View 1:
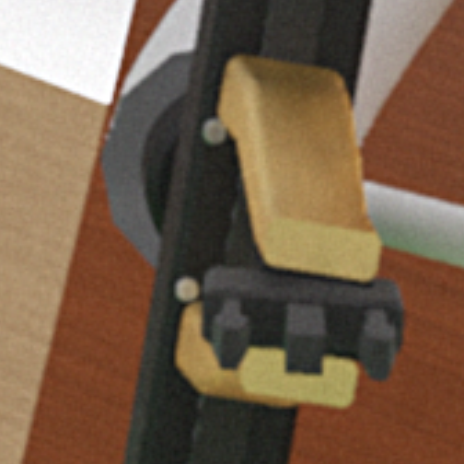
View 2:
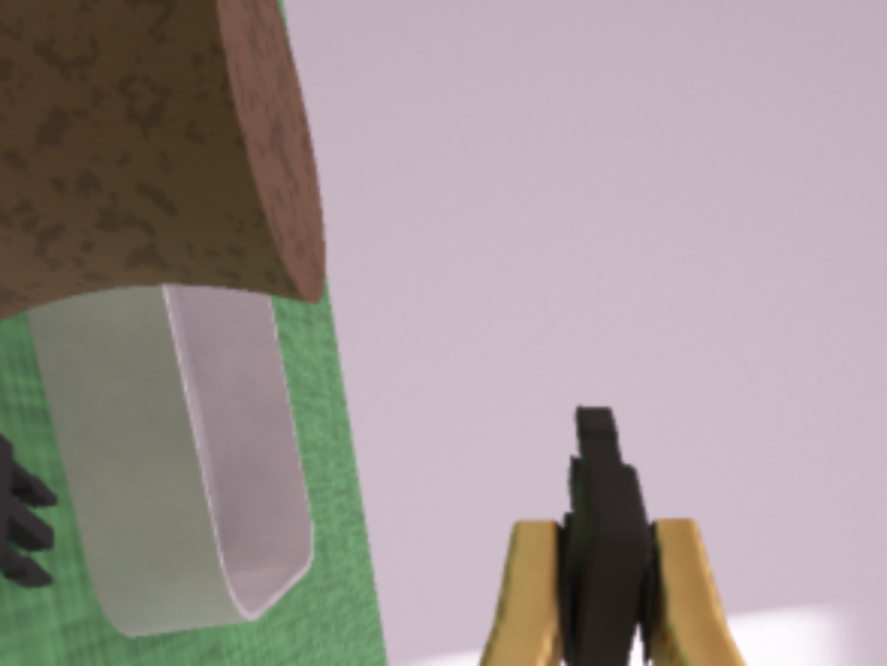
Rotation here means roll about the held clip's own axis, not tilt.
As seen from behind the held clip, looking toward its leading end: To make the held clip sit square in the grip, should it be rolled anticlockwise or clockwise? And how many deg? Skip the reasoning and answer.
anticlockwise, 6°
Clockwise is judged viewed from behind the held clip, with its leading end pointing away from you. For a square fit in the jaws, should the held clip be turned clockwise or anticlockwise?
anticlockwise
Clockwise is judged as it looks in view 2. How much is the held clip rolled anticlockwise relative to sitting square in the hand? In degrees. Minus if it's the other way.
-6
